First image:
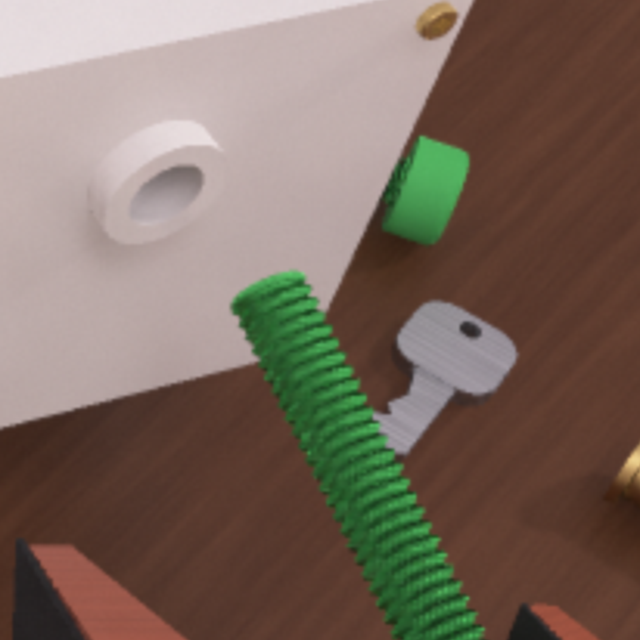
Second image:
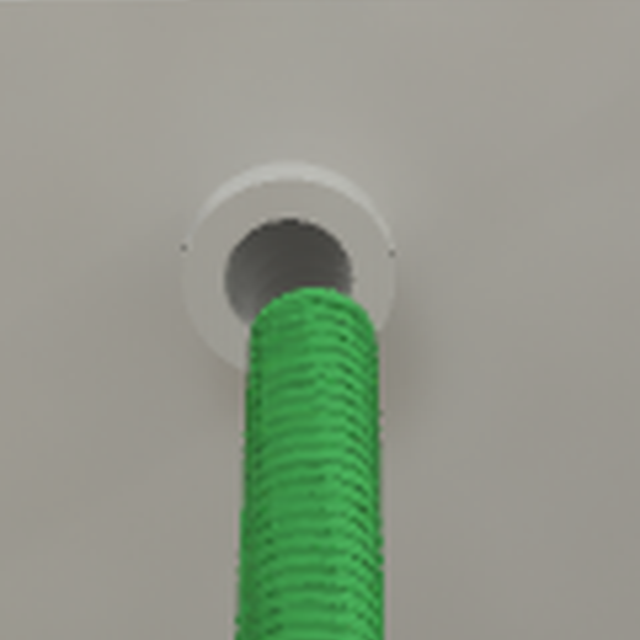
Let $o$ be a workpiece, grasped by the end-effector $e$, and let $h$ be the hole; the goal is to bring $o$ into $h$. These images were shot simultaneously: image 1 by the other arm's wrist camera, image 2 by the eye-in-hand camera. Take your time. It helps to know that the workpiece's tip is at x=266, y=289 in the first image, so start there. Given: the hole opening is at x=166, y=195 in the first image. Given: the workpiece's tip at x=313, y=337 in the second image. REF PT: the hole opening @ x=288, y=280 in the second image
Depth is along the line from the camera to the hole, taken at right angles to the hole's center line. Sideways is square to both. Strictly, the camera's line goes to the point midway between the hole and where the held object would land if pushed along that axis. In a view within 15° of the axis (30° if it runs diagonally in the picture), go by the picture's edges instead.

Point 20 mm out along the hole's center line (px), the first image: x=250, y=307
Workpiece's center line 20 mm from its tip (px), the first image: x=339, y=435
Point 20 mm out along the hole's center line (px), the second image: x=287, y=366
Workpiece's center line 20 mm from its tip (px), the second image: x=311, y=506
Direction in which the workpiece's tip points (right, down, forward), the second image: [0.01, -0.58, 0.81]
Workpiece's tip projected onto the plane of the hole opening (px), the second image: x=312, y=256
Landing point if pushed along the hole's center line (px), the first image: x=184, y=180
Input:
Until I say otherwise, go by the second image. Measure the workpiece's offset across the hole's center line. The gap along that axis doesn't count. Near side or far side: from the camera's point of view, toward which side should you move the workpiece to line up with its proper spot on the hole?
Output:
Far side
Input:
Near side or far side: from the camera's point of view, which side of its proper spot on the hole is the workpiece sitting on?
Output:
Near side
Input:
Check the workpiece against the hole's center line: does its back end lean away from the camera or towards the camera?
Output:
Away
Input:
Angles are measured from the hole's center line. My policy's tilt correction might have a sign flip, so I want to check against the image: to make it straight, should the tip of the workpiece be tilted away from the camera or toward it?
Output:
The tip should be tilted away from the camera.
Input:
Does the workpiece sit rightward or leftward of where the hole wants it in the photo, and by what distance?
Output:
Rightward, 2.0 mm
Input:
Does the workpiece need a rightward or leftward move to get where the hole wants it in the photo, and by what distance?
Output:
Leftward, 2.0 mm
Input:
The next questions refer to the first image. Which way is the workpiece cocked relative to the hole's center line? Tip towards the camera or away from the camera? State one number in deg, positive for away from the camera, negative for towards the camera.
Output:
-12
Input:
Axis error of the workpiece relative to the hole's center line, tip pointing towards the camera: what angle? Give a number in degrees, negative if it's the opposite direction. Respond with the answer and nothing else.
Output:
12
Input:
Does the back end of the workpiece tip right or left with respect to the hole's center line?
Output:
Left
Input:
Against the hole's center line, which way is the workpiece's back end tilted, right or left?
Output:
Left
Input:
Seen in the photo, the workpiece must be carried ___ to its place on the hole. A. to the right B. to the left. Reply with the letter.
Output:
B
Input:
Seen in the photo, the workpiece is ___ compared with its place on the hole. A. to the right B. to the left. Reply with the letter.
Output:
A
